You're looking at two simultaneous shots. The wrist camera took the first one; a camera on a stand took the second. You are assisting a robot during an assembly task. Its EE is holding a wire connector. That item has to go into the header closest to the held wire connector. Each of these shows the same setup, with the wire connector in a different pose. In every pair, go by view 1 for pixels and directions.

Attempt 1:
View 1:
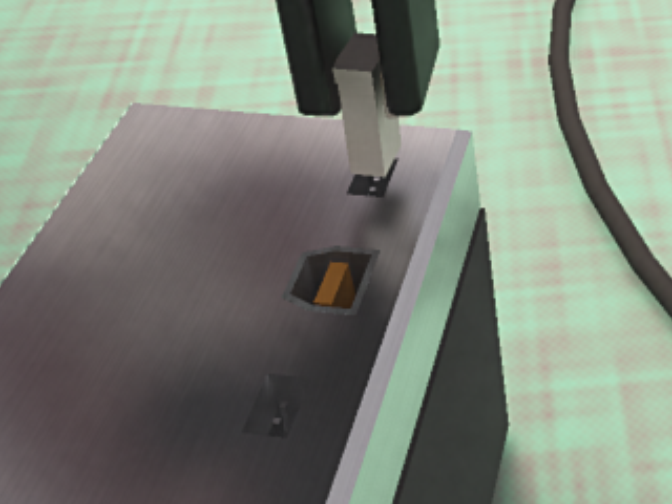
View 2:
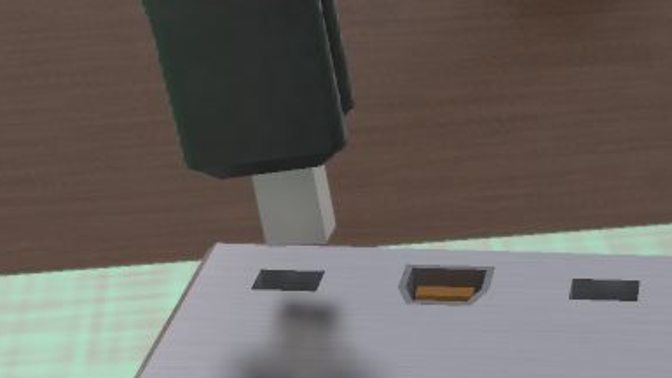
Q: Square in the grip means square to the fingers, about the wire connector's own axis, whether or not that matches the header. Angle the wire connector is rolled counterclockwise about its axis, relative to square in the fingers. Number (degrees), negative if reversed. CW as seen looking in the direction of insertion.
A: -8
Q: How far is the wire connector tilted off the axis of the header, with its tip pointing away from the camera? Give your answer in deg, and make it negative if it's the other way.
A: -5
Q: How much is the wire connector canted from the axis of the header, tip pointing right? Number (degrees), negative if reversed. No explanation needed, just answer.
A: -3
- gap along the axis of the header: 4.6 mm

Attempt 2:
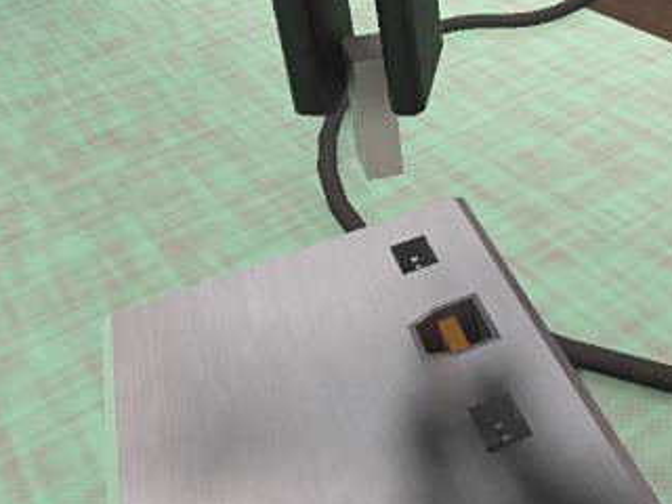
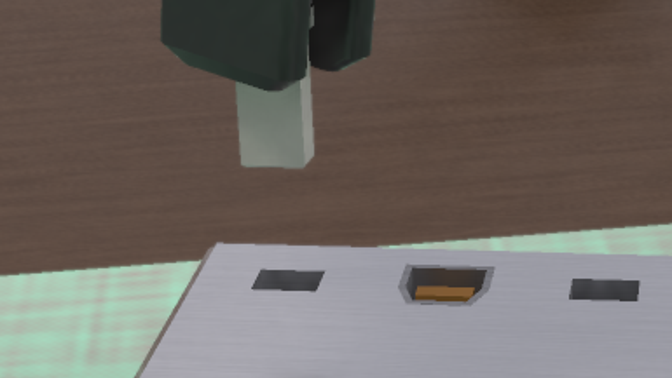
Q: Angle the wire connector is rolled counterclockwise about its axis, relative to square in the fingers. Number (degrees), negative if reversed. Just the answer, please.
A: 24
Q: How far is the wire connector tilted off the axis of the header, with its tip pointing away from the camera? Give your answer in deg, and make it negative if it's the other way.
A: -1
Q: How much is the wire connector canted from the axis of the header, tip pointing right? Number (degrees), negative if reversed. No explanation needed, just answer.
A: -8
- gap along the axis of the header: 15.0 mm

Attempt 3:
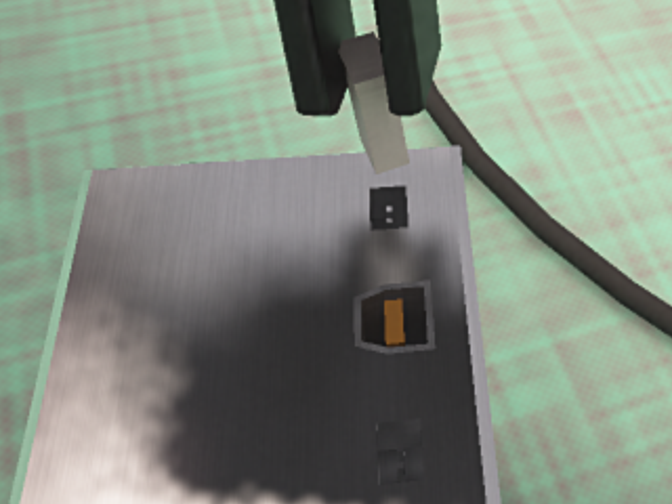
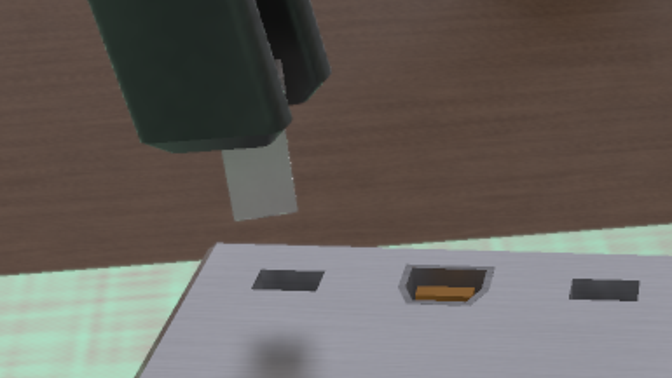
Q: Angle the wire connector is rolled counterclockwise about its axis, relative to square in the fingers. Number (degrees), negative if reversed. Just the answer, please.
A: 27
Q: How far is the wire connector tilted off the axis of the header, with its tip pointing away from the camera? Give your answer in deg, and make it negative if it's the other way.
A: -2
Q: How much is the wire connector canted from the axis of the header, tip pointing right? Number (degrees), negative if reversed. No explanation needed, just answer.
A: 6
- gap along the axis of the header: 8.9 mm
